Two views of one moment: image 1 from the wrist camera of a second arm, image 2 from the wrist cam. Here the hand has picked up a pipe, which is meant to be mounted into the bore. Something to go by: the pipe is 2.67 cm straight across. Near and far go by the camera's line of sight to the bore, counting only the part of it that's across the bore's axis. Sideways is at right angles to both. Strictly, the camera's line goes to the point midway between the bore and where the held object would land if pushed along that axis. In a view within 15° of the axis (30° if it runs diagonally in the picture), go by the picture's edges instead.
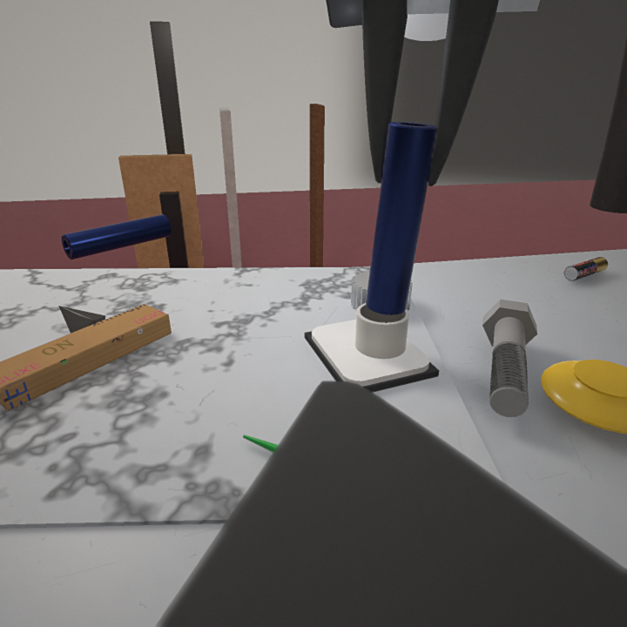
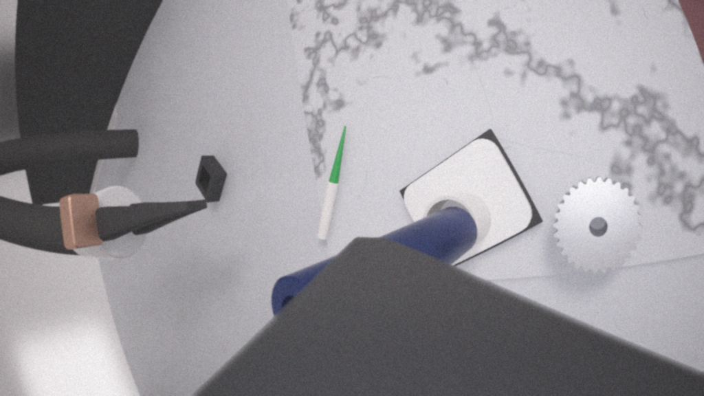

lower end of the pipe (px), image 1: (385, 305)
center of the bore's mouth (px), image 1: (382, 312)
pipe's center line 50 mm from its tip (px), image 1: (396, 232)
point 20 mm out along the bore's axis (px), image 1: (384, 284)
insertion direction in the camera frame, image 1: [0.00, 0.89, 0.45]
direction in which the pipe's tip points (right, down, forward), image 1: [-0.07, 0.88, 0.46]
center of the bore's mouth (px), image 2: (448, 226)
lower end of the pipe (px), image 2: (454, 230)
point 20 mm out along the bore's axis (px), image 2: (433, 232)
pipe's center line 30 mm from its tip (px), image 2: (429, 245)
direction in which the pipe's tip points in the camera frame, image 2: [0.64, -0.16, 0.76]
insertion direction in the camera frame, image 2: [0.63, -0.09, 0.77]
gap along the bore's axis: 3 mm
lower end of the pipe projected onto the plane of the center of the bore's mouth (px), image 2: (456, 229)
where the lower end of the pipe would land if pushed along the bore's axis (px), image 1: (385, 309)

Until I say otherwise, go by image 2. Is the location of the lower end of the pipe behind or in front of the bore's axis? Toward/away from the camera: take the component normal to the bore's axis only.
in front

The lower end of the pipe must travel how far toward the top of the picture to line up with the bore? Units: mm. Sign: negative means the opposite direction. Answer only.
+3

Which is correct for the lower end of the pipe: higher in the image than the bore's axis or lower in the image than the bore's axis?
lower

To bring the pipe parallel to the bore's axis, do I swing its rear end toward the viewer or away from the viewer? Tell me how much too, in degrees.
toward, 2°

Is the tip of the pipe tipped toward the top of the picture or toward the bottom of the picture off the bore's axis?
up

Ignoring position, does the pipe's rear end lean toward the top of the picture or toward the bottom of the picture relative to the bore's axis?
down
